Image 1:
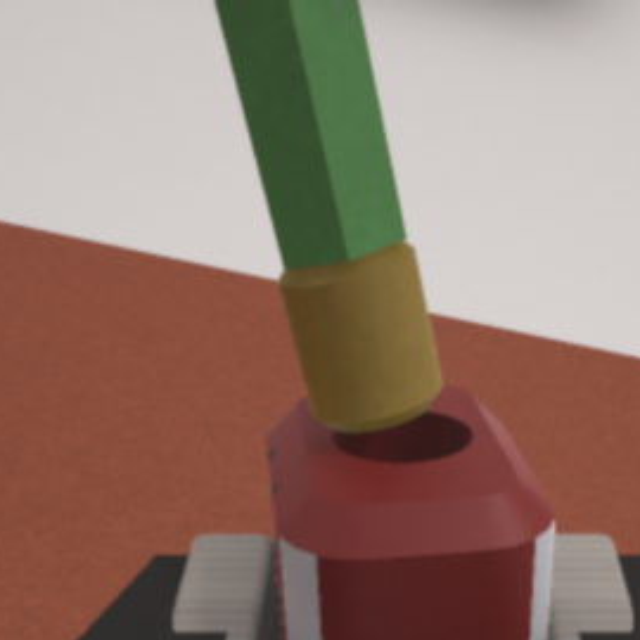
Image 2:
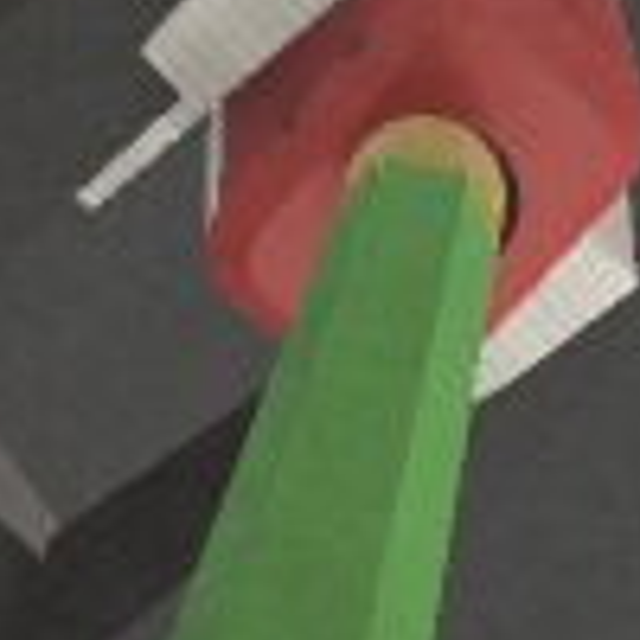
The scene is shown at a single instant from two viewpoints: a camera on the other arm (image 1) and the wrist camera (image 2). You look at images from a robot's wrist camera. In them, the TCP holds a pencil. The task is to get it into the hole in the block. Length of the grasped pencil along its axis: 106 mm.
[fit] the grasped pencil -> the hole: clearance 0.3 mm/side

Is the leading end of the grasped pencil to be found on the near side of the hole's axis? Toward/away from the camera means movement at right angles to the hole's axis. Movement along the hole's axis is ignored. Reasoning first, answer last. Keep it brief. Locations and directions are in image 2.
Image 2: leading end at (425, 193), hole at (437, 205)
Image 1: leading end at (380, 412), hole at (402, 435)
Let g be the gap along the axis, d the offset away from image 2's camera, and s the offset to the right in image 2
s ≈ -0.5 mm
In image 2 it looks -0.7 mm out along the axis: 0.39 g + 0.92 d = -0.7
In image 1 it looks 1.5 mm out along the axis: 0.93 g - 0.21 d + 0.31 s = 1.5
Solving: g = 1.5 mm, d = -1.4 mm
Answer: Yes

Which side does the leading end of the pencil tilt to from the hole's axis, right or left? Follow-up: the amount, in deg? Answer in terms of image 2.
Right, 5 deg

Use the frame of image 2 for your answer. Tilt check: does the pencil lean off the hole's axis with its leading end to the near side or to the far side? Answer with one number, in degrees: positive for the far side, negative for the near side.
11

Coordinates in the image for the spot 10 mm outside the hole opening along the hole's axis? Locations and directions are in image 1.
(400, 281)

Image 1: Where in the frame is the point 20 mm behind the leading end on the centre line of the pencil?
(303, 80)

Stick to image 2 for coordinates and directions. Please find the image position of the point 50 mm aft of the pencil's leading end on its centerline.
(350, 470)

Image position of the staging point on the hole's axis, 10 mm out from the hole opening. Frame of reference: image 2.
(446, 279)

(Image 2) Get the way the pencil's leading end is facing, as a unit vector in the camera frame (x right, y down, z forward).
[0.07, -0.45, 0.89]

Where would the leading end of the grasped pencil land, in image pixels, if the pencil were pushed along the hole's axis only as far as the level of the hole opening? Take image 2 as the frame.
(424, 182)

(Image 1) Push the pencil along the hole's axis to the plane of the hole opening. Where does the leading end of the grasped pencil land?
(380, 433)

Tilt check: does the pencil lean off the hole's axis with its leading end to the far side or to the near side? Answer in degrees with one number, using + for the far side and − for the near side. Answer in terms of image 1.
-2

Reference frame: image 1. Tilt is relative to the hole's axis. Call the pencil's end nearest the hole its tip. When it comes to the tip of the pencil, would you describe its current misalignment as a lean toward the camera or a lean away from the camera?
Toward
